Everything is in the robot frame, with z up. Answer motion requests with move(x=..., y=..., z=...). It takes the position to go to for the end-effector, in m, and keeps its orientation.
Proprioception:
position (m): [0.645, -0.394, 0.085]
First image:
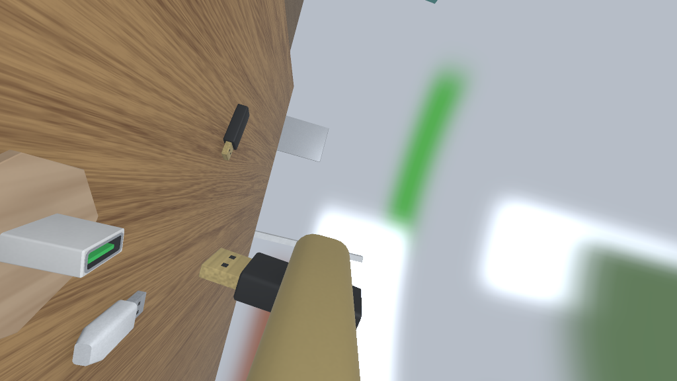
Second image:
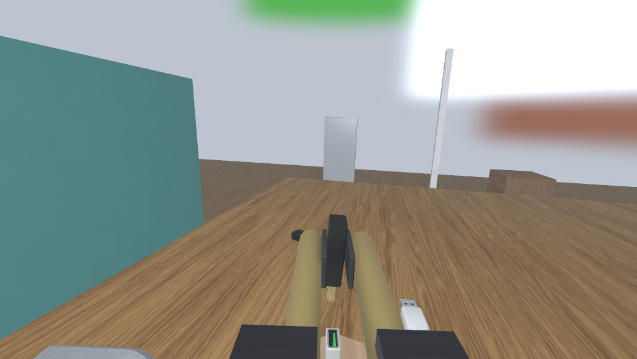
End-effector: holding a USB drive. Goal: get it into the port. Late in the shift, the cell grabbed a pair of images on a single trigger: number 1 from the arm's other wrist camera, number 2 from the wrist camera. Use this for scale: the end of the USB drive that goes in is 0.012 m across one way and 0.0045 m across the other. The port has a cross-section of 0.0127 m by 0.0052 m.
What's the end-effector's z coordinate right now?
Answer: 0.085
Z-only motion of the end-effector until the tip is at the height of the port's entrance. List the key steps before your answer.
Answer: Now at [0.645, -0.394, 0.085]
Move by [0.000, 0.000, -0.029]
x: 0.645 + 0.000 = 0.645
y: -0.394 + 0.000 = -0.394
z: 0.085 - 0.029 = 0.056
So: move(x=0.645, y=-0.394, z=0.056)
